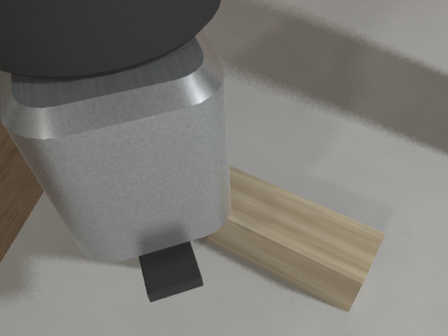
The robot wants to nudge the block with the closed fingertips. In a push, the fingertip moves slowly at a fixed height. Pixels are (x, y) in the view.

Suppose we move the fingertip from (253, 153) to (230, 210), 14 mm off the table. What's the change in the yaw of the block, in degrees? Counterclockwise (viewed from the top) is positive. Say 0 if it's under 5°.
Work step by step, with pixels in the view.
In the view, it goes mostly down.
The center of mass is at (282, 234).
The push's line passes left of the center of mass.
Pushing down, left of the center of mass, turns it counterclockwise.
Answer: 23
